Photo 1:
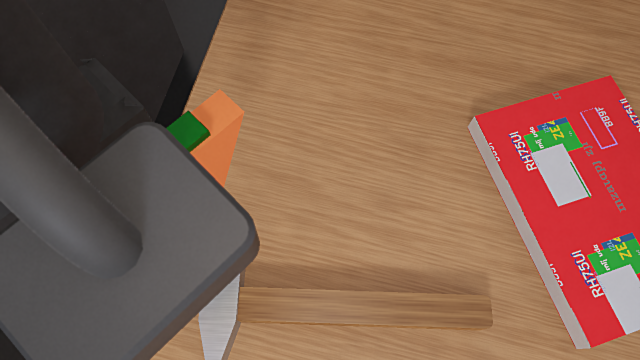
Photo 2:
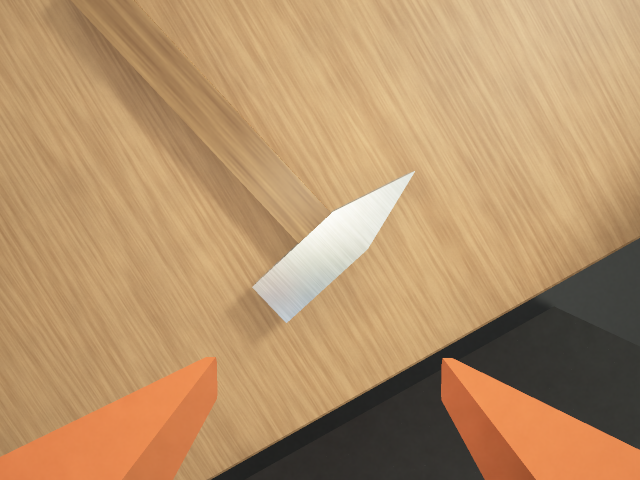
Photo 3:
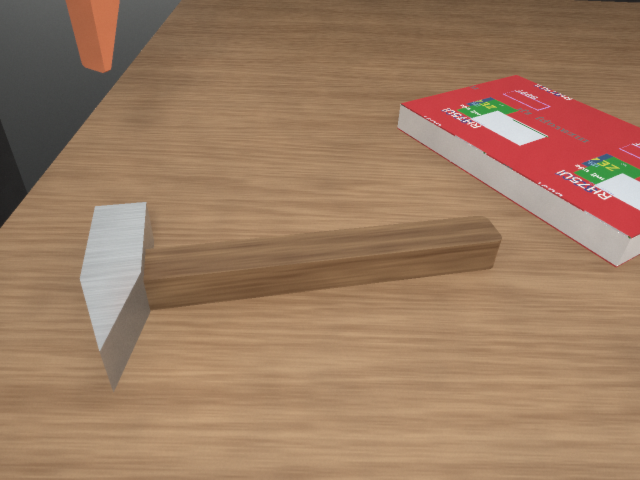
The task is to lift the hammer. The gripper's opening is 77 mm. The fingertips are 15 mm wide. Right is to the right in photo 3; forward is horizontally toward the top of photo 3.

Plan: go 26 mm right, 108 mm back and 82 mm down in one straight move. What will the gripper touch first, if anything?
The hammer
